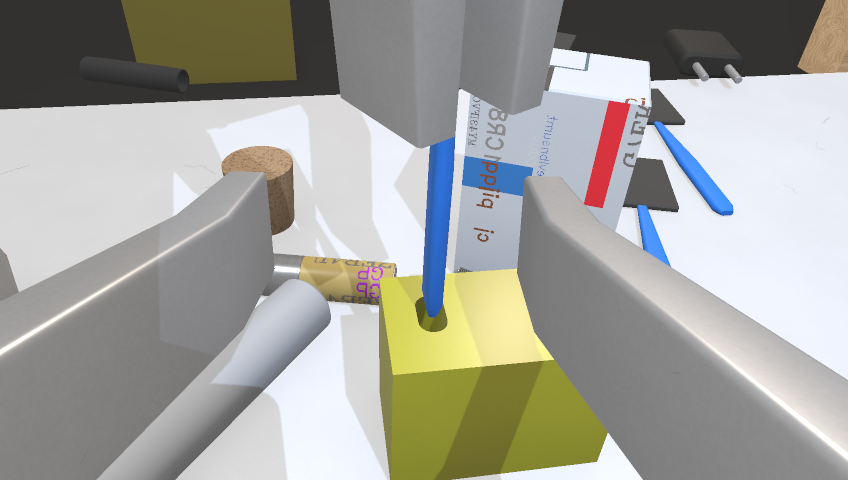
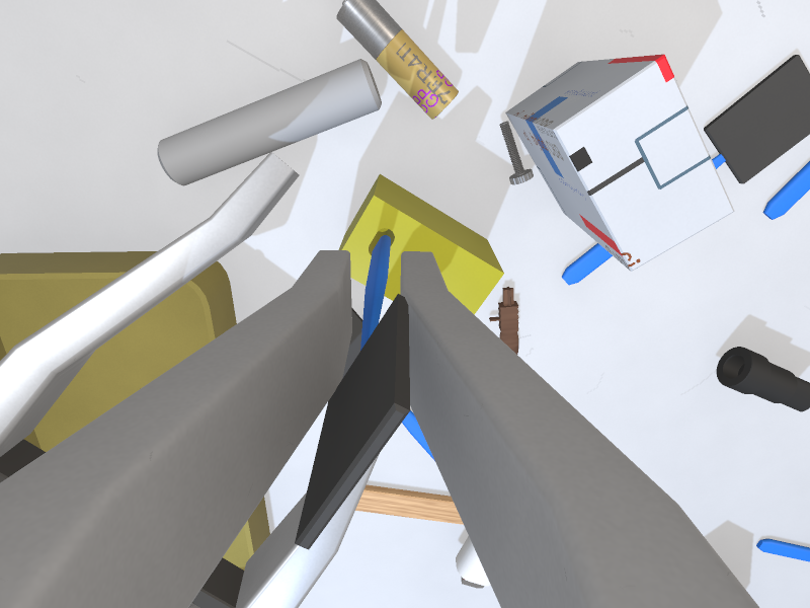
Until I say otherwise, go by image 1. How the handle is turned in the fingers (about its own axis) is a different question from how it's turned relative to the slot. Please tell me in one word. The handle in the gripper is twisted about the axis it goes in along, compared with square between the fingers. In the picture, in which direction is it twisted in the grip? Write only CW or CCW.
CW

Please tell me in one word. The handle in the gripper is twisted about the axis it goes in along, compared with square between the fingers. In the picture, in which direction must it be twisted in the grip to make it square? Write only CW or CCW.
CCW
